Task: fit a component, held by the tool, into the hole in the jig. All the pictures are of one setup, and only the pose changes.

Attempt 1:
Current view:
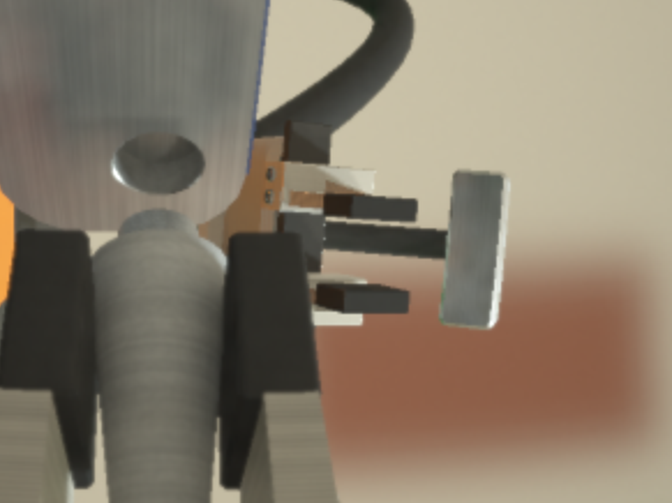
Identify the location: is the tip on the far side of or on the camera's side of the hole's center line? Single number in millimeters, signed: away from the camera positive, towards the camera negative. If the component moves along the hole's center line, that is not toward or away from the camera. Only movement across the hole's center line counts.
3.8
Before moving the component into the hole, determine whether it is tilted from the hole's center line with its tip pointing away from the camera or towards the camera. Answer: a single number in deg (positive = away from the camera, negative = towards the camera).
-2
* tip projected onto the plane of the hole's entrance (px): (158, 185)
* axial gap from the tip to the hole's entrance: 7.5 mm

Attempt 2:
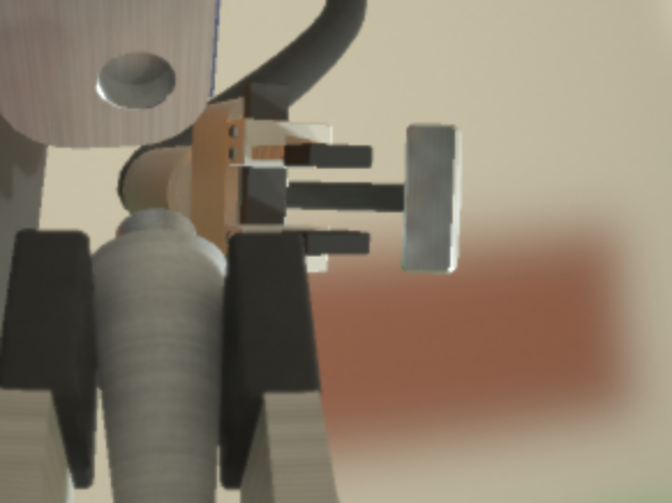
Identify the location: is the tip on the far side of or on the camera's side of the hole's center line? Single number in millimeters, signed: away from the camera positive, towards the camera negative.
-0.9
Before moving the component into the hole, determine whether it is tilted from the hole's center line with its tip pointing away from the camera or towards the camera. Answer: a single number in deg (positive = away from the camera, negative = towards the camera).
-1
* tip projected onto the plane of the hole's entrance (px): (144, 76)
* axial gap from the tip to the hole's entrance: 27.9 mm

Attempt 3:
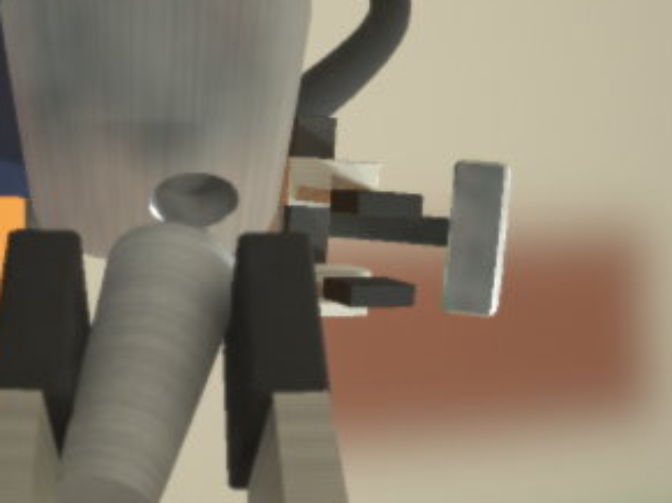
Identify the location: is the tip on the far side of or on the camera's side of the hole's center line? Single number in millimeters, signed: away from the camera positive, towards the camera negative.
0.0
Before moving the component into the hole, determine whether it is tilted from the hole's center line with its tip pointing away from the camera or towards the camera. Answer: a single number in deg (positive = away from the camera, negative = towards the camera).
17
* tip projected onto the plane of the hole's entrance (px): (180, 202)
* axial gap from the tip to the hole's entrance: 7.3 mm

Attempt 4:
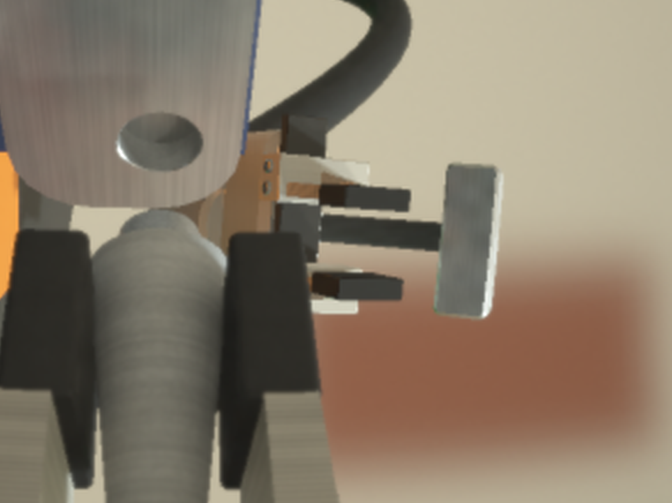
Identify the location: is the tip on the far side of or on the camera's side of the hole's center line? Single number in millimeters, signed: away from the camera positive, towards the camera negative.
0.0
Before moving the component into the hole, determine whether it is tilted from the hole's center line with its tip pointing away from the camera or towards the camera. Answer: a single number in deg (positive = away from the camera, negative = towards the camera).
0
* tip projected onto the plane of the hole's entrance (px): (160, 143)
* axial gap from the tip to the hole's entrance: 15.2 mm

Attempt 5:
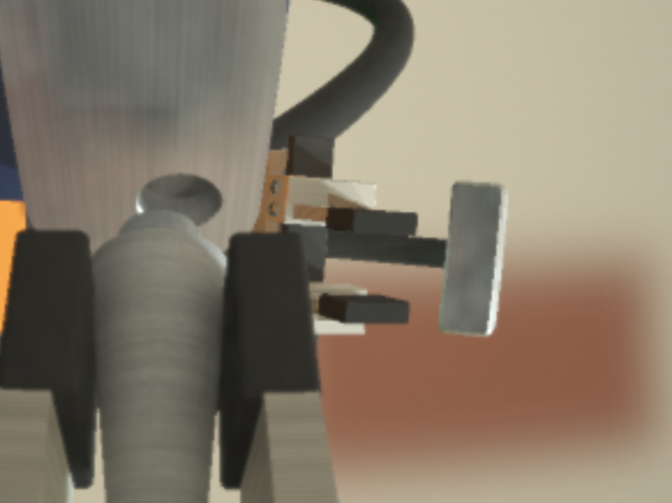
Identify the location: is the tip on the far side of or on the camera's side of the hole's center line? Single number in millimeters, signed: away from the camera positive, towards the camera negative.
-5.4
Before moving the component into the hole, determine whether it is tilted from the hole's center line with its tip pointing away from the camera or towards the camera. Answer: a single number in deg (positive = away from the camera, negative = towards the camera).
0
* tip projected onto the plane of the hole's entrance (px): (159, 175)
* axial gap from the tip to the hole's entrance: 9.5 mm

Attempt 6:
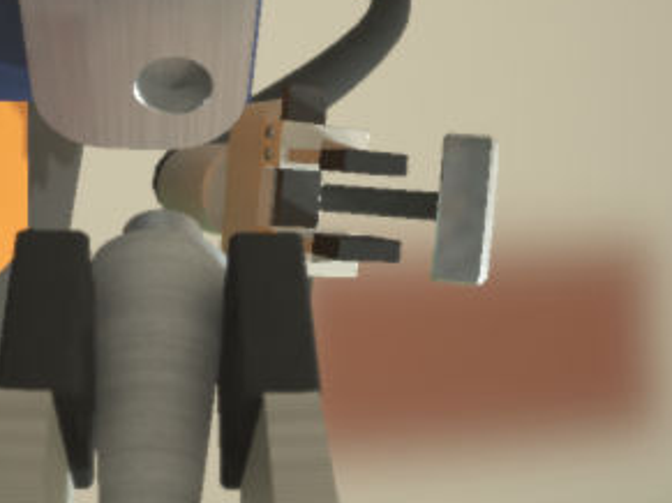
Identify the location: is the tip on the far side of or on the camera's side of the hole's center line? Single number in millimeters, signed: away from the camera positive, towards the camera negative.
-1.9
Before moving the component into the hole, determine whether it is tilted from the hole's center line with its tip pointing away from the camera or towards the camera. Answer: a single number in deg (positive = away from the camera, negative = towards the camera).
0
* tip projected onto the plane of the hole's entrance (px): (163, 76)
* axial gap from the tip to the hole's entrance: 27.8 mm

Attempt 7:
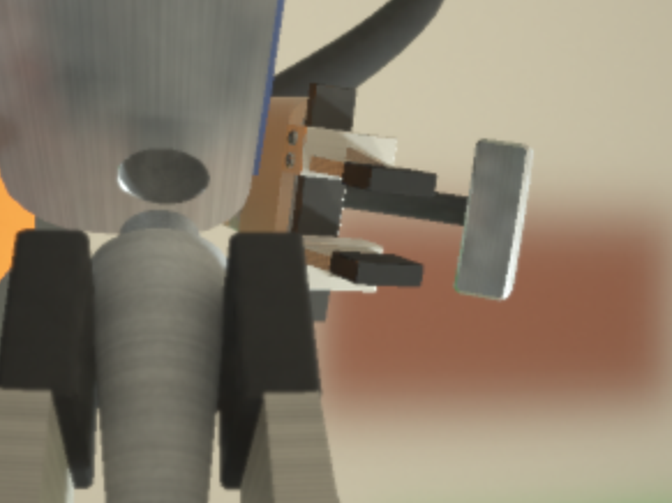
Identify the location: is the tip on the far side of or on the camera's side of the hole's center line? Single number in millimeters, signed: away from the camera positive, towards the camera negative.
2.0
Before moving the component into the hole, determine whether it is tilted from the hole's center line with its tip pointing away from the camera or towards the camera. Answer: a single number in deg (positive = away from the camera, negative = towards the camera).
5
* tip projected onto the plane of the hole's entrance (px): (162, 187)
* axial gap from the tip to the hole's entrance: 7.0 mm

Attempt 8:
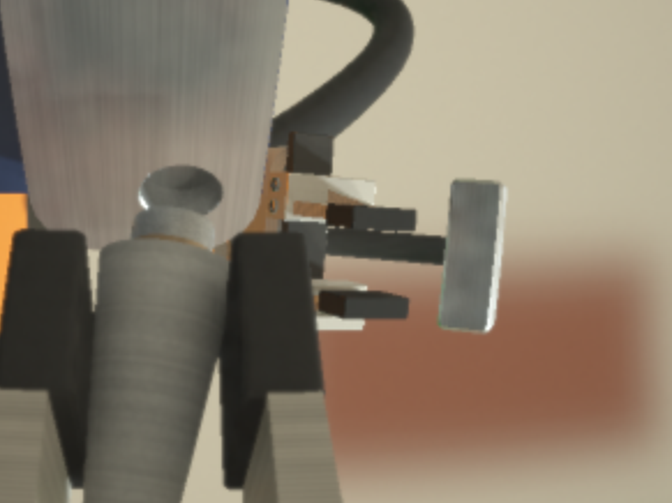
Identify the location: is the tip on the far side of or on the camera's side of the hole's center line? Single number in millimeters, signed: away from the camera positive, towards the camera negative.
-8.6
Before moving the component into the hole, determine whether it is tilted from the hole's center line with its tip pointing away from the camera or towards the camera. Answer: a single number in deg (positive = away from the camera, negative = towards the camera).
-15
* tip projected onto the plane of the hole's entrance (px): (174, 149)
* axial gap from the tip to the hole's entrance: 12.0 mm
